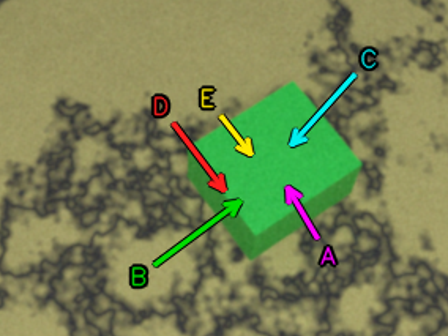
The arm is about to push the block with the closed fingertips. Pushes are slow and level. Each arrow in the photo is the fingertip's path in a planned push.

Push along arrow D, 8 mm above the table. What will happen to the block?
It slides, and turns counterclockwise by about 30° (seen from above).
